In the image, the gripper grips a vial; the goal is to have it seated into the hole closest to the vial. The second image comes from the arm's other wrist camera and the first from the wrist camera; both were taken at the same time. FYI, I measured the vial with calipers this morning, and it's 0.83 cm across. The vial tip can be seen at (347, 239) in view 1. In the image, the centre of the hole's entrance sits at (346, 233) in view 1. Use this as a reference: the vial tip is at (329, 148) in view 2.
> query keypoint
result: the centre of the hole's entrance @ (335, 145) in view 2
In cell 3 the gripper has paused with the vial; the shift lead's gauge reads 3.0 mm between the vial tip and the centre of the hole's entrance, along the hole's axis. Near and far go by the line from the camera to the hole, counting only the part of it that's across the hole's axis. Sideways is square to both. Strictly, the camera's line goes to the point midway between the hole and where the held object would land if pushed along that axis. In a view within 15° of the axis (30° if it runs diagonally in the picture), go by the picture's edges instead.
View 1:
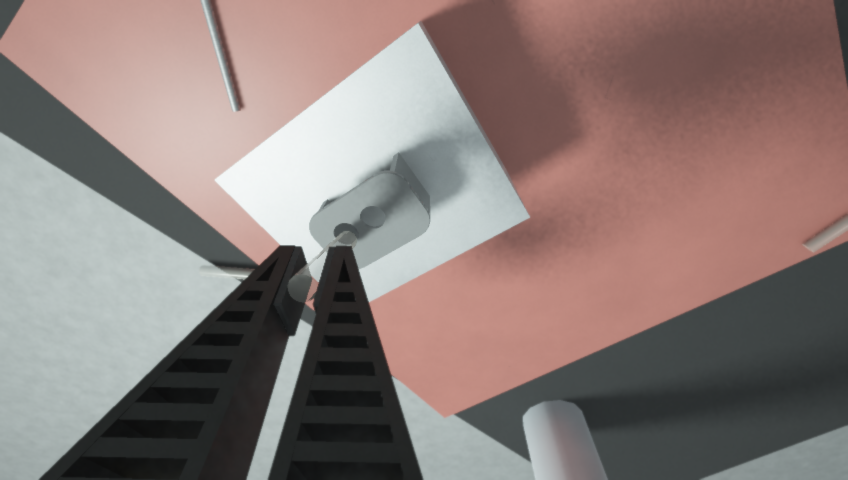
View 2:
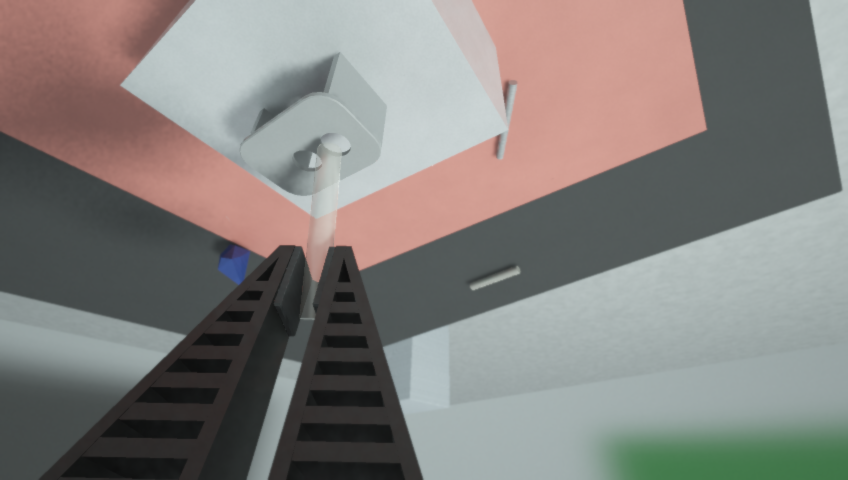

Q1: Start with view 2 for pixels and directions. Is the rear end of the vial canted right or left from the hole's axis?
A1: Right
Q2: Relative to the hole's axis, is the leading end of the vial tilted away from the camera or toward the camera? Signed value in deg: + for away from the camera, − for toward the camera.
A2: -17
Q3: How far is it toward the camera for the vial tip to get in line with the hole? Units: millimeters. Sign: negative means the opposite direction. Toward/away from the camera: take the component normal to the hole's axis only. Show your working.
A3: View 2: leading end at (329, 148), hole at (335, 145)
View 1: leading end at (347, 239), hole at (346, 233)
Let g be the gap along the axis, d the offset away from view 2's camera, and s the offset to the right in view 2
s ≈ -1.6 mm
In view 2 it looks 1.6 mm out along the axis: 0.69 g + 0.72 d + 0.01 s = 1.6
In view 1 it looks 2.2 mm out along the axis: 0.54 g - 0.84 d + 0.02 s = 2.2
Solving: g = 3.1 mm, d = -0.7 mm
Final answer: -0.7
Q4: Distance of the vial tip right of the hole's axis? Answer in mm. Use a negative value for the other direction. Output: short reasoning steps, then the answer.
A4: Leading end at (329, 148), hole at (335, 145)
Gap along the axis ≈ 3.0 mm
Pushed straight in, it lands at (331, 142)
Its miss has a component of 4.6 px left
Scale that way ≈ 2.94 px/mm
Offset = 4.6 / 2.94 = 1.6 mm
Final answer: -1.6
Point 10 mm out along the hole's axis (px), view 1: (341, 246)
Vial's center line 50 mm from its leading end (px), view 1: (312, 278)
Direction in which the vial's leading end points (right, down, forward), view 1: [0.02, -0.23, 0.97]
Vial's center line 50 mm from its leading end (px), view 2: (316, 290)
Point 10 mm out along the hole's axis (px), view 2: (330, 165)
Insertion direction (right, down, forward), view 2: [0.03, -0.83, 0.56]
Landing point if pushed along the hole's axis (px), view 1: (349, 236)
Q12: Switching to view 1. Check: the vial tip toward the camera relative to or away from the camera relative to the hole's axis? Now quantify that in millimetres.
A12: Away, 0.7 mm
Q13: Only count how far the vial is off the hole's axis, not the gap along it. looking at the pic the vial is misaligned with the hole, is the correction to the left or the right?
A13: to the left
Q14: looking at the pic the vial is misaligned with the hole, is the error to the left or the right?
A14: to the right
